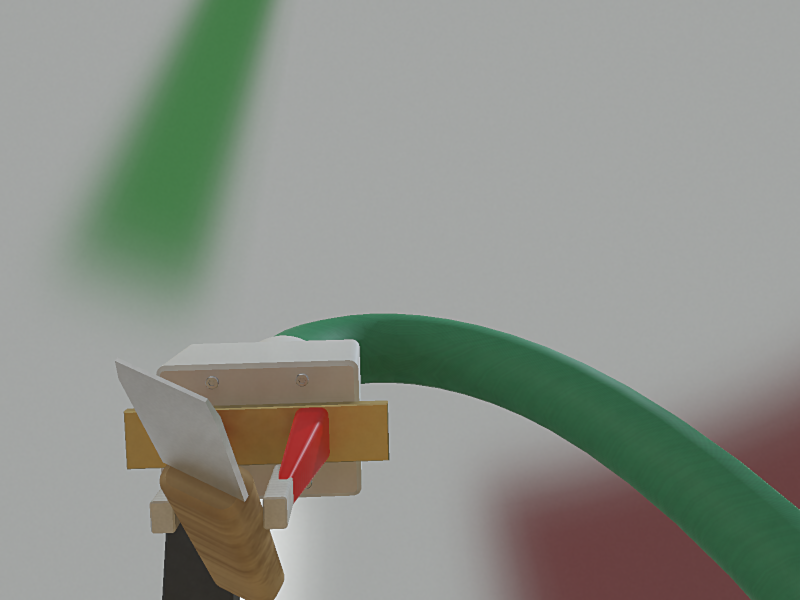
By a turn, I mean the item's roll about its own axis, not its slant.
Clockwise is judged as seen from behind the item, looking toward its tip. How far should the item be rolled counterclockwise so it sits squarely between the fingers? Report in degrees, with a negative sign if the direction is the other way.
-28
